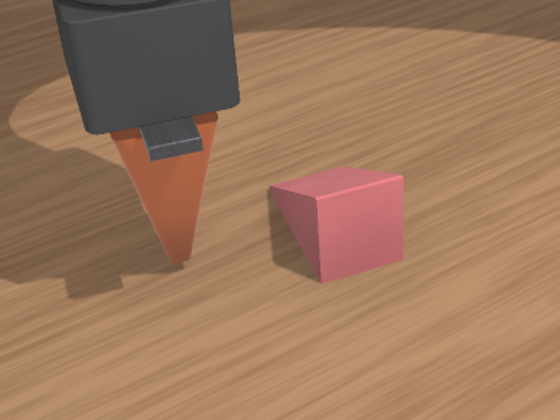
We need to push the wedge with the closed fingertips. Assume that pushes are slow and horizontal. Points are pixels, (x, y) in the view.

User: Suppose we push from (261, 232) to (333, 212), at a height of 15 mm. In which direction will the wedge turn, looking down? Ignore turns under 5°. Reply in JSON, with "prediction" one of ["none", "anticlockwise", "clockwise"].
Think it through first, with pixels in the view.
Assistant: In the view, it goes mostly right.
The center of mass is at (340, 210).
The push's line passes through the center of mass.
Pushing right, through the center of mass, slides it with almost no turn.
Answer: {"prediction": "none"}
